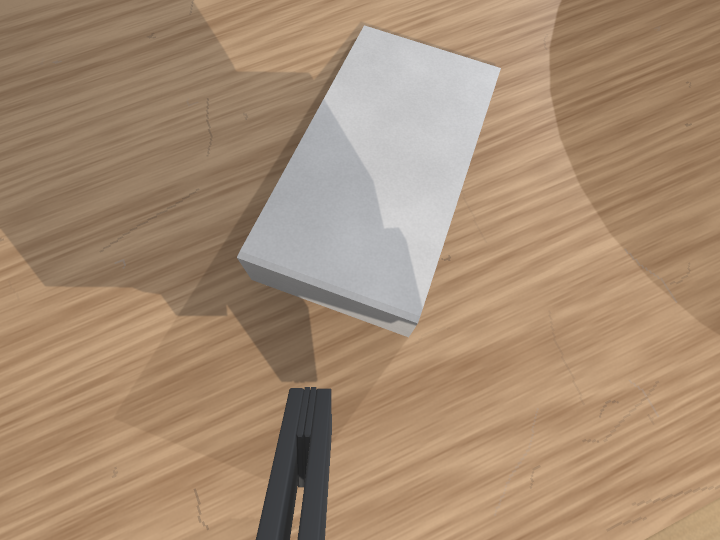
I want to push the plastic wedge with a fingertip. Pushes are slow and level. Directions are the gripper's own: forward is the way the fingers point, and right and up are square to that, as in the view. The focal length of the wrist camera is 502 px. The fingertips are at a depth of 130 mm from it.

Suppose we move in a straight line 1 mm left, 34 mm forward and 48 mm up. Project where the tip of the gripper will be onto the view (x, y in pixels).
(315, 202)

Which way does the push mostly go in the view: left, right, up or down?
up

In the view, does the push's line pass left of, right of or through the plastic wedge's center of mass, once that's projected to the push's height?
Left of it

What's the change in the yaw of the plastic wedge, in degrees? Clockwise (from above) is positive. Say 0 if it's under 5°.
13

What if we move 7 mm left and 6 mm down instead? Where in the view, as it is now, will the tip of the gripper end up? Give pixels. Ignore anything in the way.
(284, 430)

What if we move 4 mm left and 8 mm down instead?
(294, 436)

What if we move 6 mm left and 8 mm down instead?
(288, 435)
